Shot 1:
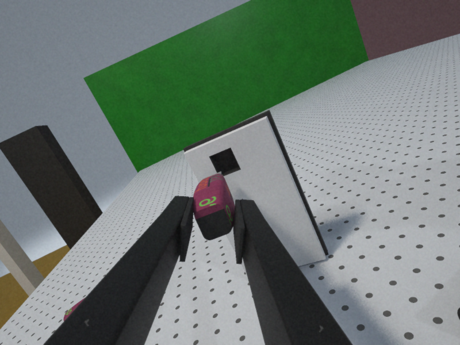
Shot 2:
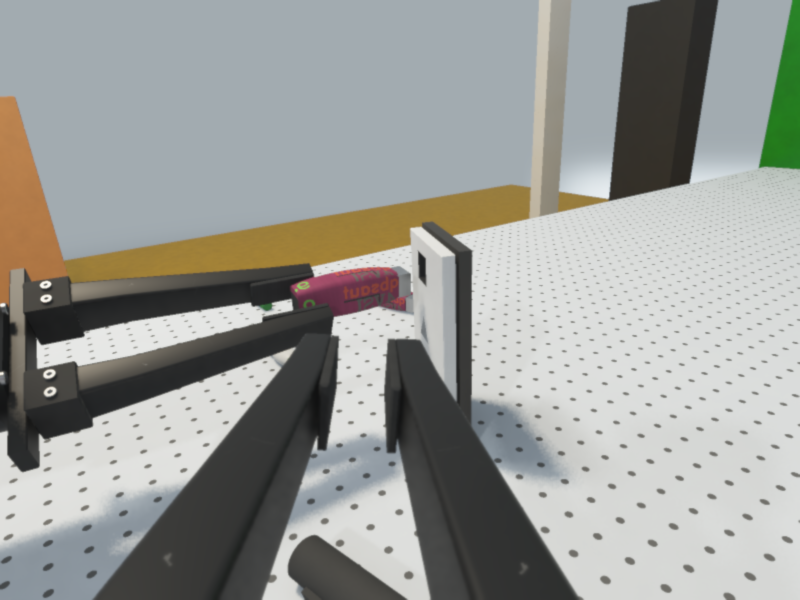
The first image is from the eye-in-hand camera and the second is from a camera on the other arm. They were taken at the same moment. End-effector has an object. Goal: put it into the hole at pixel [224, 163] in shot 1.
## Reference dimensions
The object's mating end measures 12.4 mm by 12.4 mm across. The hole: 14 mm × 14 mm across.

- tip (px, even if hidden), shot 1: (215,183)
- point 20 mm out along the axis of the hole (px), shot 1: (217,173)
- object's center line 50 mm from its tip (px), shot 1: (213,213)
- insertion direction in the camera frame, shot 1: [0.17, -0.35, 0.92]
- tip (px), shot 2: (405,280)
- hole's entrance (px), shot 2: (422,268)
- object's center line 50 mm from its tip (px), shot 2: (315,298)
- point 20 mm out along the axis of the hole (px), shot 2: (383,272)
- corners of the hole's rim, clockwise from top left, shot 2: (418,251), (425,258), (426,285), (419,277)
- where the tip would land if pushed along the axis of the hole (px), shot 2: (418,278)
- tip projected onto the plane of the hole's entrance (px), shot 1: (218,179)
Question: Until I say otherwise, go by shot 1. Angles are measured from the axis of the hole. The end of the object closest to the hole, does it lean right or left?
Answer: It leans left.
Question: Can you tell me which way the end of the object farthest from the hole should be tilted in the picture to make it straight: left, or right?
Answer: Left
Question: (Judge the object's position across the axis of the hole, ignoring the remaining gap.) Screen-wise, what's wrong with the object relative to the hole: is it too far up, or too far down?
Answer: It's too far down on the screen.
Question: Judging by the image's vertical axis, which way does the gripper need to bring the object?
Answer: Up
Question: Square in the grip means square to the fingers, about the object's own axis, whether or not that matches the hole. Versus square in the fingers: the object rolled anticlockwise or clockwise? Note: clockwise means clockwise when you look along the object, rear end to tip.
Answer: anticlockwise
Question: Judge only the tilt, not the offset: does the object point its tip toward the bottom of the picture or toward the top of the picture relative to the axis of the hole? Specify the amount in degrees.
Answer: down, 6°
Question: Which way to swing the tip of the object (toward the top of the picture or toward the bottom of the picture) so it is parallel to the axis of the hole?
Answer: up
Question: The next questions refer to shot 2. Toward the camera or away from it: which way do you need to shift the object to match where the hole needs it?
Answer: Toward
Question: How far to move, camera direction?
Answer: 11.5 mm toward the camera.
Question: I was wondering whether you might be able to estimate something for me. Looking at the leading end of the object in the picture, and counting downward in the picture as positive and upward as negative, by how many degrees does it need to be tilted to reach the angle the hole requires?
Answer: +4°
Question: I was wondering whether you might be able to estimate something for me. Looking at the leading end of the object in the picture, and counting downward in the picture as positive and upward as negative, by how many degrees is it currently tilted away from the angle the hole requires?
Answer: -4°
